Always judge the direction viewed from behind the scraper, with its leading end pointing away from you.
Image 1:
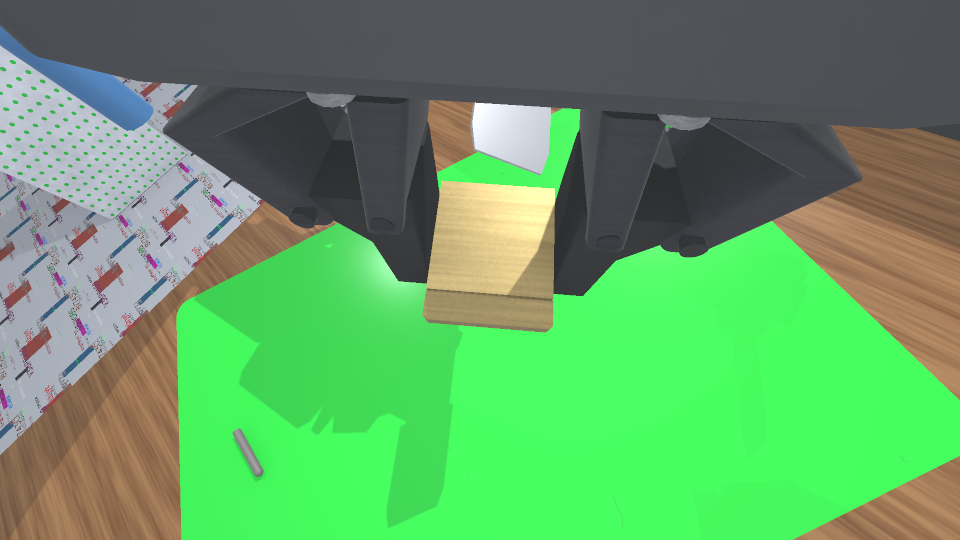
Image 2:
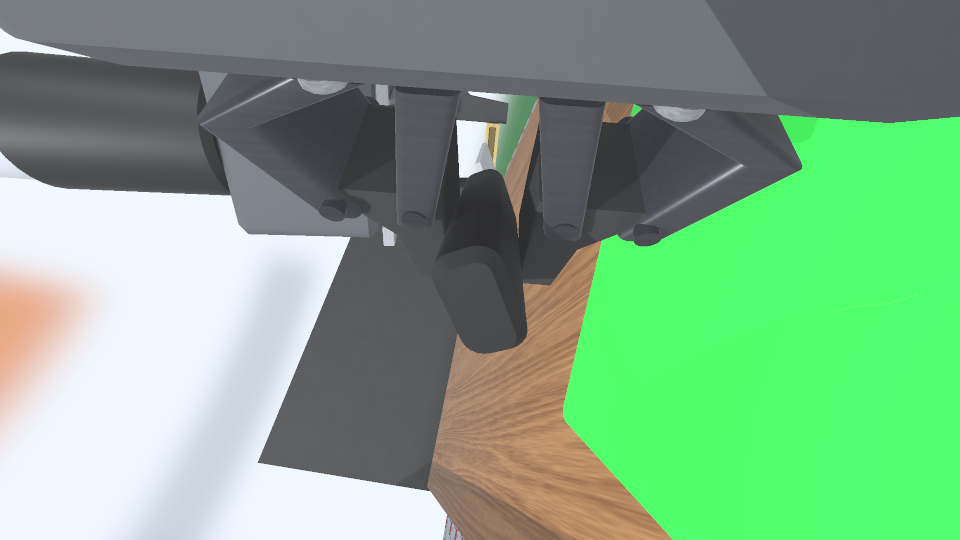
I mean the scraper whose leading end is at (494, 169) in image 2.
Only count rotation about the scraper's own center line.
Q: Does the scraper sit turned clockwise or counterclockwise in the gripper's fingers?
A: counterclockwise
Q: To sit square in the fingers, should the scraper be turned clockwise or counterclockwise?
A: clockwise
